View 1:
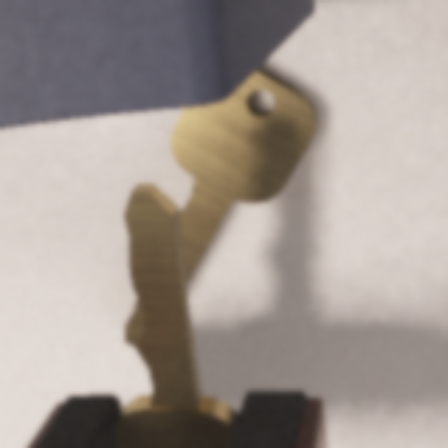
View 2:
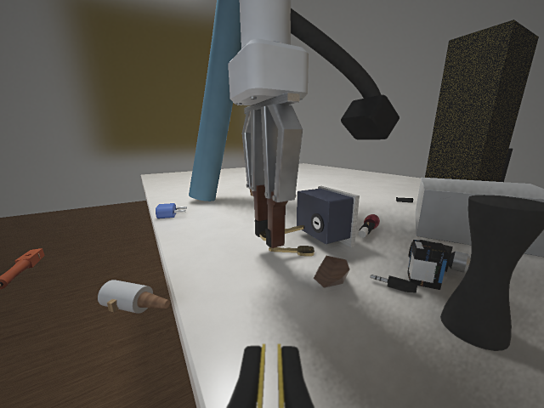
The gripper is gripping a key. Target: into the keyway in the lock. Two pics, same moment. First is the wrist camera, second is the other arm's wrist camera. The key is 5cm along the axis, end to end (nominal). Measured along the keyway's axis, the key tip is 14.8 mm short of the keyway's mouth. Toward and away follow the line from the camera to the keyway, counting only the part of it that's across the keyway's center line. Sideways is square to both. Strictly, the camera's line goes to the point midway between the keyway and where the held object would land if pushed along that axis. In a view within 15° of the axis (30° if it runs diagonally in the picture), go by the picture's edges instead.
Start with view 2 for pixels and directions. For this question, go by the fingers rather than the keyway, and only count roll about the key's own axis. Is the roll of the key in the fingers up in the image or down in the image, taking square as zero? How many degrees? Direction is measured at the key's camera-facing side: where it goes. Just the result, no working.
0 degrees
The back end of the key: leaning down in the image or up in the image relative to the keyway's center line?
Down
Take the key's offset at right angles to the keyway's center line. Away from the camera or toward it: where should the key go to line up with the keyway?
Toward it
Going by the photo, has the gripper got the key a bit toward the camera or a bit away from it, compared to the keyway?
A bit away from the camera, 3.2 mm.
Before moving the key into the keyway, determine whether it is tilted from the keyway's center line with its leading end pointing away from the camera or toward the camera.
Toward
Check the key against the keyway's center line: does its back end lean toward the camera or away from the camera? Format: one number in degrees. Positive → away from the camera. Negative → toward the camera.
5
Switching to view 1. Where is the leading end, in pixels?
x=142, y=187
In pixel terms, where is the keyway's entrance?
x=141, y=67
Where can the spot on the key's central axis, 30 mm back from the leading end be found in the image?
x=172, y=392
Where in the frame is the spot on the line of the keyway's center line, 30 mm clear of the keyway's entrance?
x=177, y=309
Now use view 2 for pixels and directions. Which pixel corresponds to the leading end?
x=304, y=226
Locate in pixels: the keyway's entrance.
x=316, y=223
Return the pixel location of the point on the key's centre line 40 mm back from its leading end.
x=270, y=234
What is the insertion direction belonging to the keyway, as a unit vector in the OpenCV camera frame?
[0.89, -0.14, 0.43]
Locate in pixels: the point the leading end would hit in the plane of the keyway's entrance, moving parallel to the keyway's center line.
x=315, y=224
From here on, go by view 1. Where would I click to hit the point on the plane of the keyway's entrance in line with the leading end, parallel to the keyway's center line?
x=125, y=65
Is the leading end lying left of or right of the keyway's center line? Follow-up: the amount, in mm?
Left, 1.7 mm
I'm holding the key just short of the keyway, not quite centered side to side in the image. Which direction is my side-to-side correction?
Rightward.
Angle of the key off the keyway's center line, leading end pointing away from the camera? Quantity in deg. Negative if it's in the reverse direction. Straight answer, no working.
-5
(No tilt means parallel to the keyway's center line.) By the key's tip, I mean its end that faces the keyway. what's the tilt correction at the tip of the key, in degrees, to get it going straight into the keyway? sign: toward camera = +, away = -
-5°
